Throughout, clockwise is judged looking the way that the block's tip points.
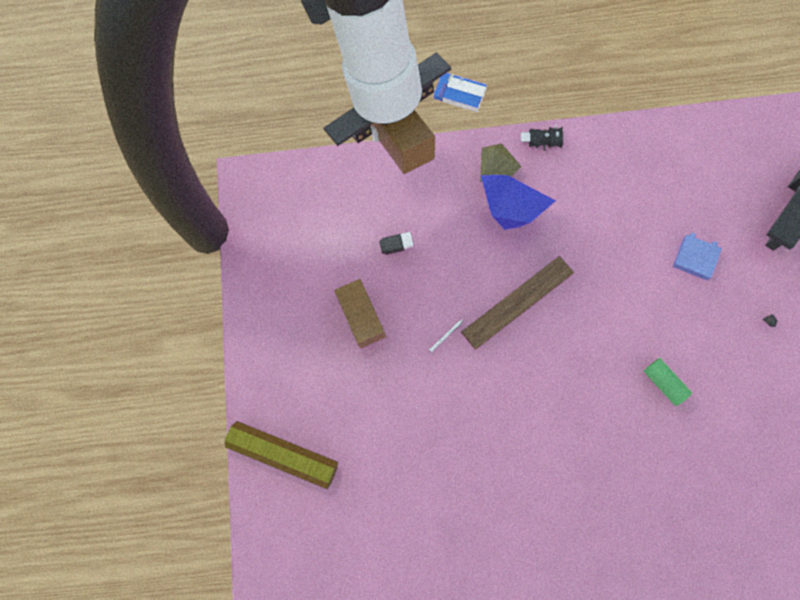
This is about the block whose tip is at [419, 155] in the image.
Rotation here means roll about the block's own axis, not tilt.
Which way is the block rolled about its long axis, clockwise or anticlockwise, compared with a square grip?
anticlockwise

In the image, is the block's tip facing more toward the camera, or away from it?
toward
